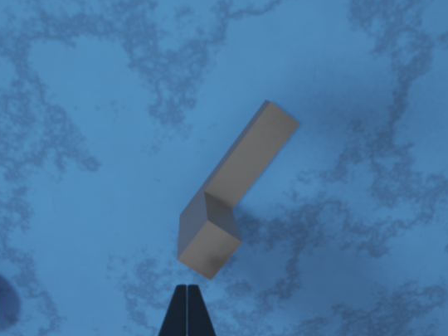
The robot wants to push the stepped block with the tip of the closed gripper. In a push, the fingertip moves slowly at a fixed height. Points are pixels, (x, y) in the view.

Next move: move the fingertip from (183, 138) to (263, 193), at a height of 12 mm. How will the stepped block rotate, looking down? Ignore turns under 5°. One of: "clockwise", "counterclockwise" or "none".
clockwise
